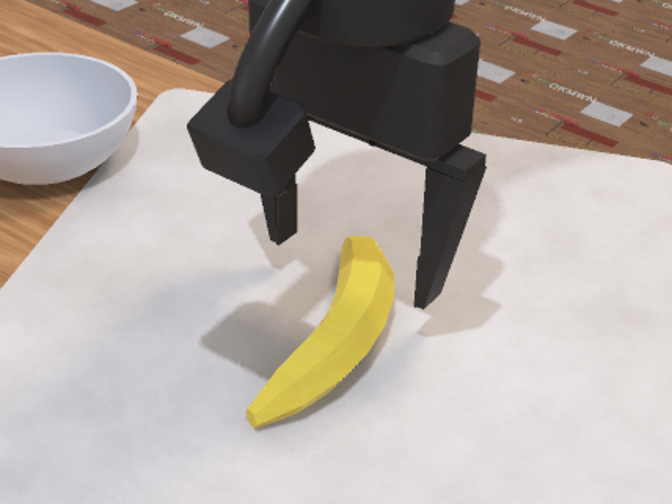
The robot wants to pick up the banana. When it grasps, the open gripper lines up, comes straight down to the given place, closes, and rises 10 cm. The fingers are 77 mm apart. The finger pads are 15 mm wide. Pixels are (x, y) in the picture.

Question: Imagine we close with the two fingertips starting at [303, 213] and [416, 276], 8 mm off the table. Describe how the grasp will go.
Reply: It slips out of the fingers as they lift.
